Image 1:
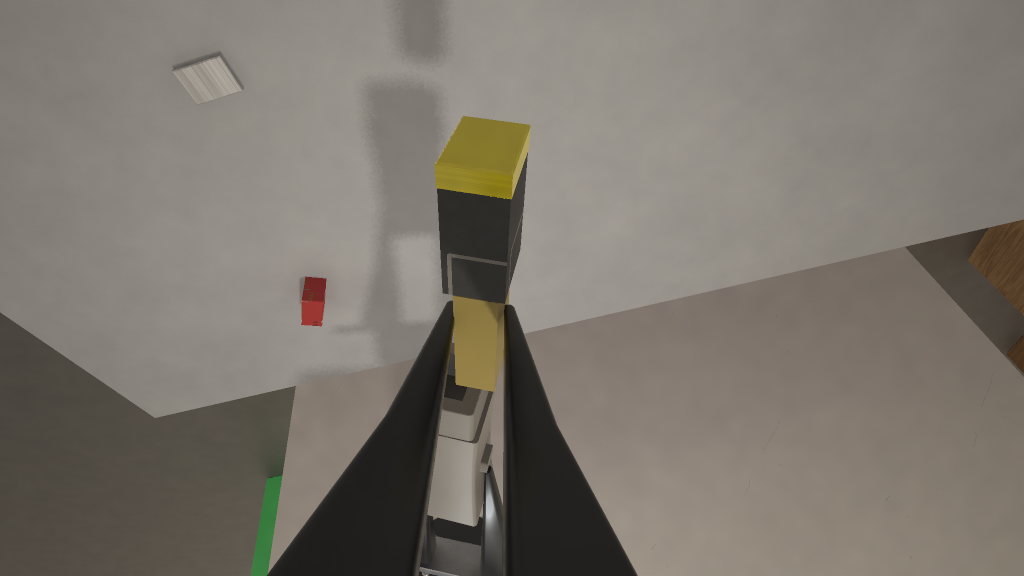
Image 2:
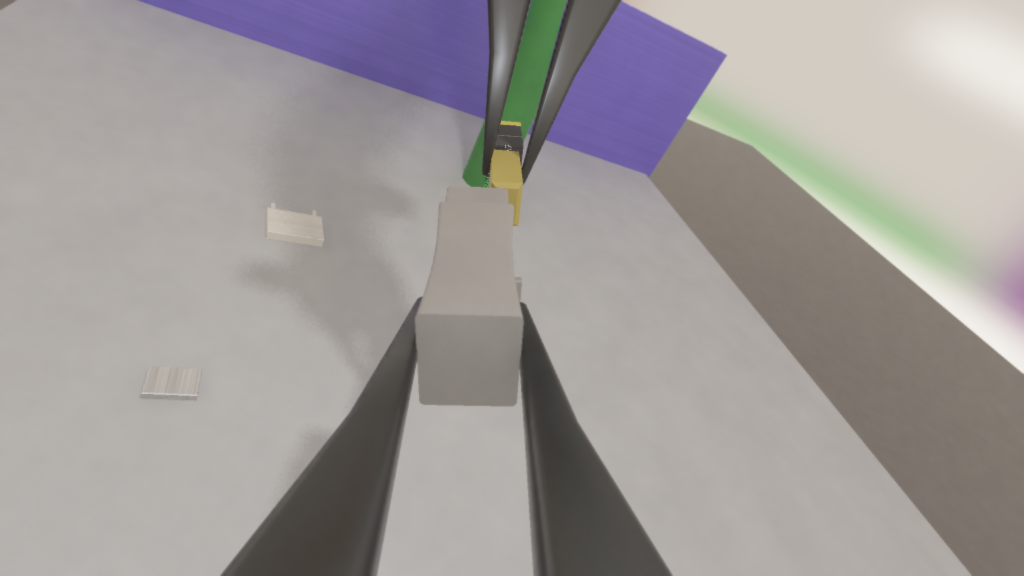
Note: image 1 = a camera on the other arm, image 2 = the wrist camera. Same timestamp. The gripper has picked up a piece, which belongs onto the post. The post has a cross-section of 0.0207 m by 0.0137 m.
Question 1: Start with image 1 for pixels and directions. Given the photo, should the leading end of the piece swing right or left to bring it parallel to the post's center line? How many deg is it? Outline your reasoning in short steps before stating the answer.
Leading end at (452, 375)
50 mm back along its center line: (455, 443)
If it were straight, that would be at (455, 443)
The difference has a component of 0.0 px right
At about 2.24 px/mm, that's 0.0 / 2.24 = 0.0 mm
Its rear end leans asin(0.0 / 50) = 0° that way
Final answer: 0°

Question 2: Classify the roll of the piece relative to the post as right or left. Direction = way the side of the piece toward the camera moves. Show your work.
Across its leading end, its midline runs from (421, 368) to (484, 381)
Matched to the post, that would run from (421, 369) to (484, 381)
So it's rolled about 2° left
Final answer: left

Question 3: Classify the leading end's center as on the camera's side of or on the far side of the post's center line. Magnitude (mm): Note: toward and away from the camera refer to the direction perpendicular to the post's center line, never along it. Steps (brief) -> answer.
Image 1: leading end at (452, 375), post at (481, 368)
Image 2: leading end at (476, 222), post at (505, 206)
Let g be the gap along the axis, d the offset away from image 1's camera, and s the offset to the right in image 1
s ≈ -10.8 mm
In image 1 it looks 2.6 mm out along the axis: 0.62 g - 0.79 d - 0.03 s = 2.6
In image 2 it looks 6.3 mm out along the axis: 0.4 g + 0.85 d + 0.34 s = 6.3
Solving: g = 11.6 mm, d = 6.3 mm
Final answer: far side, 6.3 mm
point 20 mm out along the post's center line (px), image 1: (481, 400)
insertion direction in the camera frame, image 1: [0.05, -0.73, -0.68]
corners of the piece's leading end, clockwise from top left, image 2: (447, 185), (508, 188), (504, 256), (447, 254)
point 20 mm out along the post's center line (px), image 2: (506, 225)
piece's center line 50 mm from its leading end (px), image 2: (473, 284)
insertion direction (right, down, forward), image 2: [-0.03, -0.53, 0.84]
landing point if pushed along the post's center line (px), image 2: (477, 211)
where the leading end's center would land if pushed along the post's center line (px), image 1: (451, 356)

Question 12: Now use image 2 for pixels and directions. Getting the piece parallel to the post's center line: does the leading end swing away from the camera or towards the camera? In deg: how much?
0°
